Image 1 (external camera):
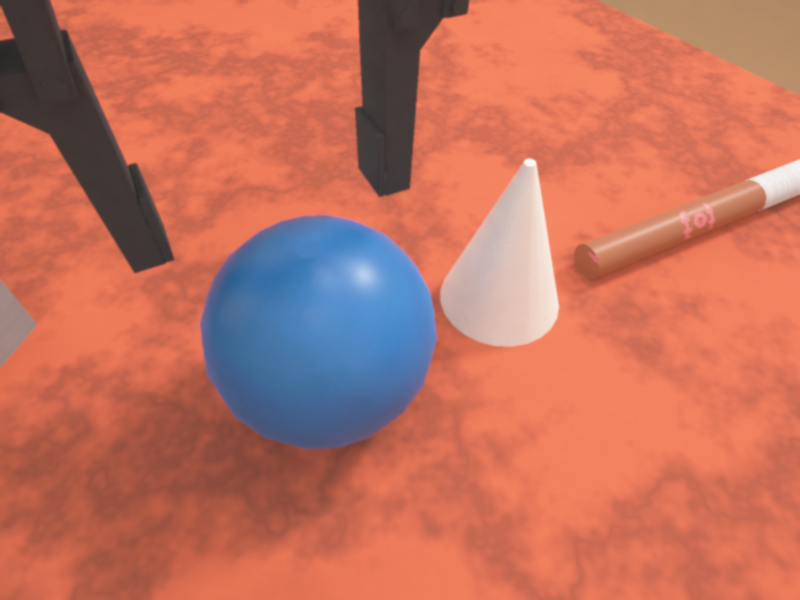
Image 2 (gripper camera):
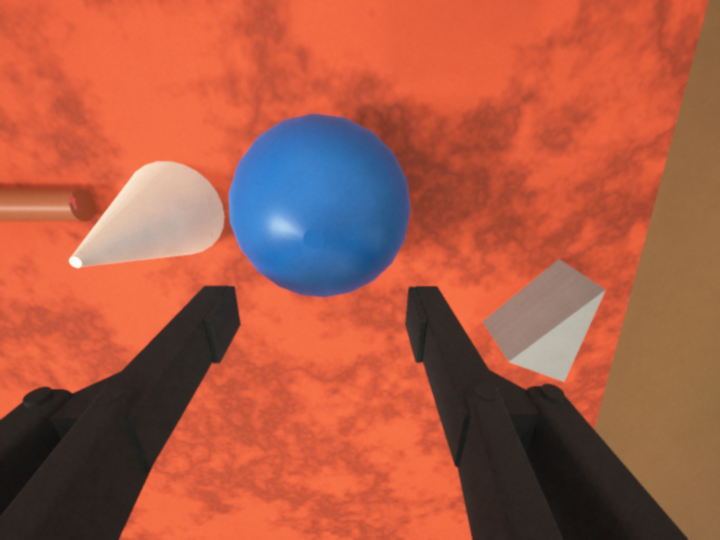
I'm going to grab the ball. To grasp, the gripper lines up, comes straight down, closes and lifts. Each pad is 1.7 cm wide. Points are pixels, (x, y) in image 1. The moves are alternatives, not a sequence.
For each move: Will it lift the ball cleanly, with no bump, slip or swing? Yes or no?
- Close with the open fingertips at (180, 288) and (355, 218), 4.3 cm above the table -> No
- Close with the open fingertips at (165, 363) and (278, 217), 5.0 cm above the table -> No
